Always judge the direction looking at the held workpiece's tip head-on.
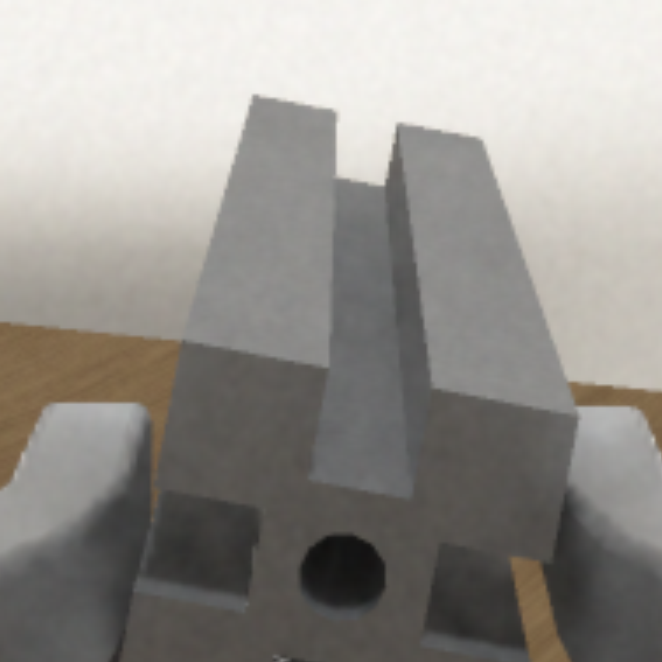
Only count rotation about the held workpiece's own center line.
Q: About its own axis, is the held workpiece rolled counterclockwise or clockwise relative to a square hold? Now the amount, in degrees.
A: Counterclockwise, 10.4°
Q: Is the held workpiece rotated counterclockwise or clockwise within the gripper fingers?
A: Counterclockwise
